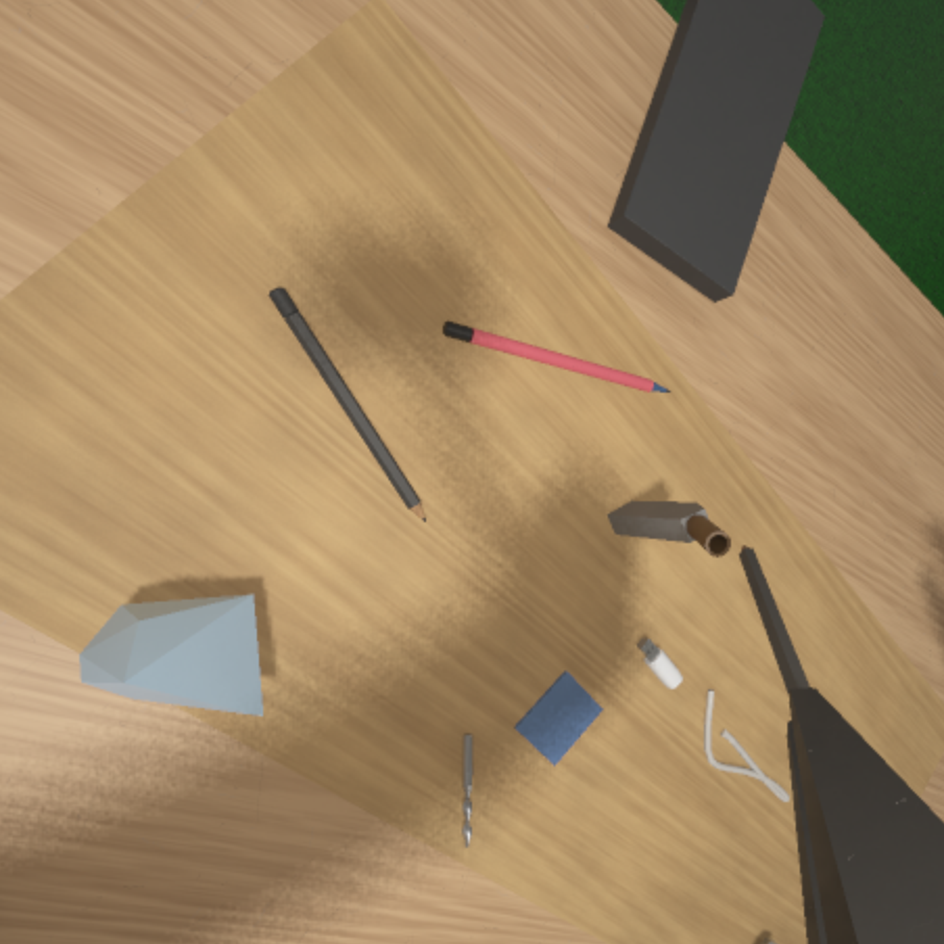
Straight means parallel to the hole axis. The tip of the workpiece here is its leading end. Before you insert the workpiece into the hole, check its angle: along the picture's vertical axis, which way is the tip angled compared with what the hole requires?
Up
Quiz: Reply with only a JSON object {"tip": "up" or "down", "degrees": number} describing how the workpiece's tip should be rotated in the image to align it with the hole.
{"tip": "down", "degrees": 9.9}
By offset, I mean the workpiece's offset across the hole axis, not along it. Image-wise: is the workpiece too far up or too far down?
Too far up
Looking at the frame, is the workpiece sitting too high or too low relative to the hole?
Too high
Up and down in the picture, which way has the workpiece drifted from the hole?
Up
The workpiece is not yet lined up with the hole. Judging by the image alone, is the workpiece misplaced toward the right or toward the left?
Toward the right
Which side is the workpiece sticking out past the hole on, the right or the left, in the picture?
right
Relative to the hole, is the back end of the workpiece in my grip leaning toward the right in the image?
No
